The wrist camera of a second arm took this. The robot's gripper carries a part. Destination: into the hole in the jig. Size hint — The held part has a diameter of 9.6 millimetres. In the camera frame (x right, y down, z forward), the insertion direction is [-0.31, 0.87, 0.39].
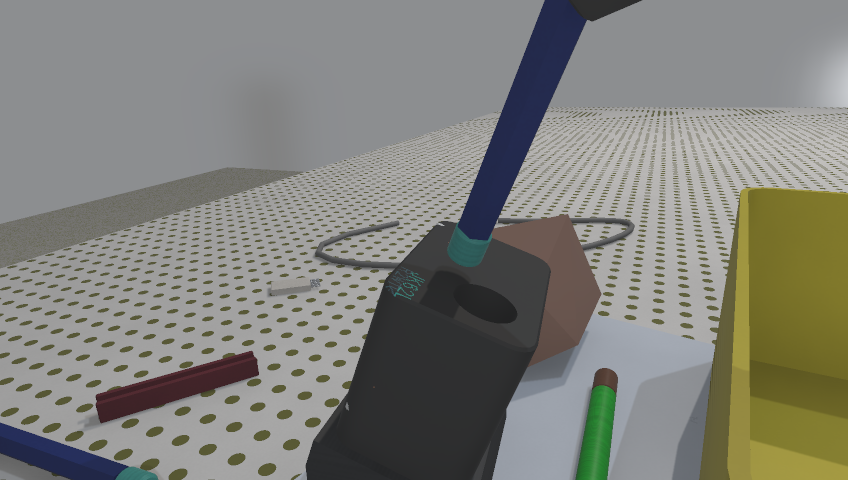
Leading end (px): (463, 256)
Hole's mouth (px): (485, 302)
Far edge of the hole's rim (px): (489, 288)
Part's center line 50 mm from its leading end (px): (535, 83)
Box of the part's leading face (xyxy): [449, 246, 477, 266]
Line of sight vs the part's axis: 49.5°
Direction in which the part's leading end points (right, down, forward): [-0.24, 0.72, 0.65]
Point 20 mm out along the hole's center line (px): (515, 232)
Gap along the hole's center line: 4.9 mm
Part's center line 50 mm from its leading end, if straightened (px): (537, 67)
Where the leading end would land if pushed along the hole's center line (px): (457, 272)
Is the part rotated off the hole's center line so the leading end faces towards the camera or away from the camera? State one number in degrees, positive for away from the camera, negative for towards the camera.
+17.2
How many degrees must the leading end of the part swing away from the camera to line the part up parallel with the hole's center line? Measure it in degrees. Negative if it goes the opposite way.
-17.2
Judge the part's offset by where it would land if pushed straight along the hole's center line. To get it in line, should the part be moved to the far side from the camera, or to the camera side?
To the camera side, 10.3 mm.
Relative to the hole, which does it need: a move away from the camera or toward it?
toward
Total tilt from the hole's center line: 17.3°
